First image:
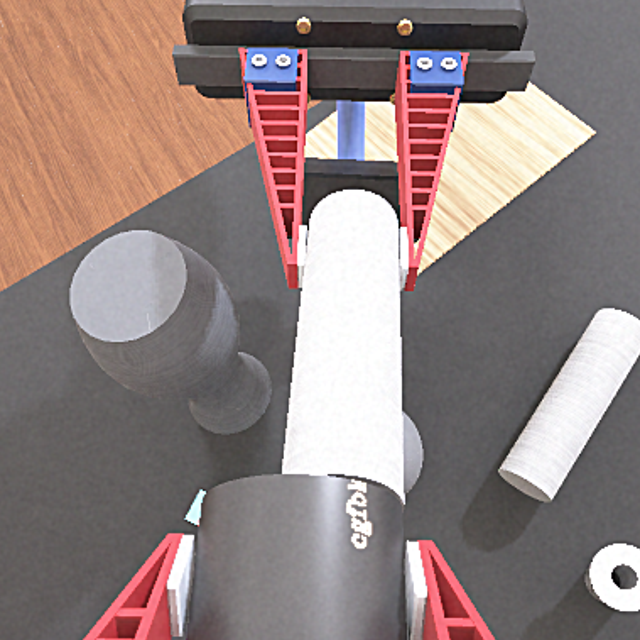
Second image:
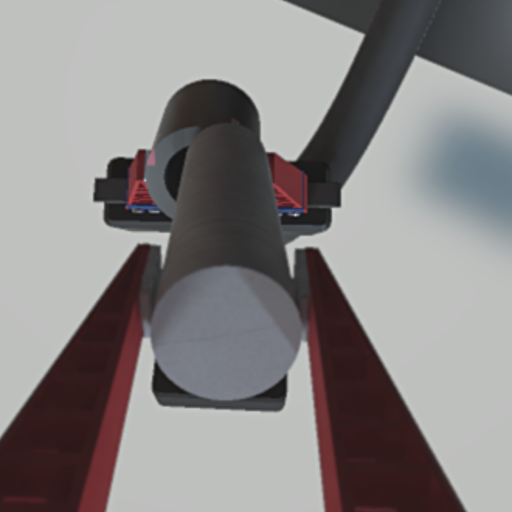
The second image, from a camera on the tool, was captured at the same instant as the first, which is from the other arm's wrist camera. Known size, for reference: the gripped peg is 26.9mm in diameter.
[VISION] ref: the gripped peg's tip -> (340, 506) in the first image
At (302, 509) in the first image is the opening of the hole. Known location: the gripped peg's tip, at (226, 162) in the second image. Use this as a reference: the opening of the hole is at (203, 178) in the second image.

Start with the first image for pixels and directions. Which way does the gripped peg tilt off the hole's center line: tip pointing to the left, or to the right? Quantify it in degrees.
2 deg left

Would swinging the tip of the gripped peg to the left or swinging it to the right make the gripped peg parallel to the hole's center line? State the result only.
right

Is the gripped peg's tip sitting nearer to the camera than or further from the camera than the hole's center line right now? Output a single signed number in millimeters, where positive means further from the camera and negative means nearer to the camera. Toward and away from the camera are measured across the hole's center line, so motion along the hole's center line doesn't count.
8.7

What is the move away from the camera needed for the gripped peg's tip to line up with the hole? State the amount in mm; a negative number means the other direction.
-8.7

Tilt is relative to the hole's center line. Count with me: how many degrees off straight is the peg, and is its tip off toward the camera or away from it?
10 degrees, toward the camera.

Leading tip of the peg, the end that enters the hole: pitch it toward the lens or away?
Away

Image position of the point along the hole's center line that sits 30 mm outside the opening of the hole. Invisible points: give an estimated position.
(307, 377)

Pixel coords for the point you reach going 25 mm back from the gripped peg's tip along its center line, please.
(345, 412)

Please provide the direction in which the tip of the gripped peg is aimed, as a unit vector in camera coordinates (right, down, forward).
[-0.07, 0.79, -0.61]

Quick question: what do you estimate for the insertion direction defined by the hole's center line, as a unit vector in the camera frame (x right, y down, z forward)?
[-0.03, 0.89, -0.46]

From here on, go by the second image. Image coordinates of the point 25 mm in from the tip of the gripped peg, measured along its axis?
(226, 190)

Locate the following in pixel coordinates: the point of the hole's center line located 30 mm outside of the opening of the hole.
(195, 231)

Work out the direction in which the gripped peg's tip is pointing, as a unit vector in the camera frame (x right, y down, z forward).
[-0.02, -0.24, 0.97]

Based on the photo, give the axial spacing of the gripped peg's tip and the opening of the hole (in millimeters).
3.5

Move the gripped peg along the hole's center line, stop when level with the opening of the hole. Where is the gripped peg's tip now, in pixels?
(227, 157)

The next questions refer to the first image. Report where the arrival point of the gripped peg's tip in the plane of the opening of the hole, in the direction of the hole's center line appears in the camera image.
(340, 522)
